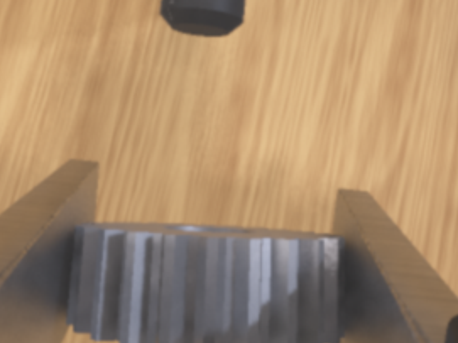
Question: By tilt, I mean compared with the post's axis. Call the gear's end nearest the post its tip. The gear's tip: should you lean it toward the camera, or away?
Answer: toward
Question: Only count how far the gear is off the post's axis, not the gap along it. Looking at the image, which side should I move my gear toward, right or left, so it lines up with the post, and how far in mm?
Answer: Left, 5 mm
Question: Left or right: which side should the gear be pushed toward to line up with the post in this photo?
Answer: left
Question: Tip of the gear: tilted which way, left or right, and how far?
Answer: 3° to the left
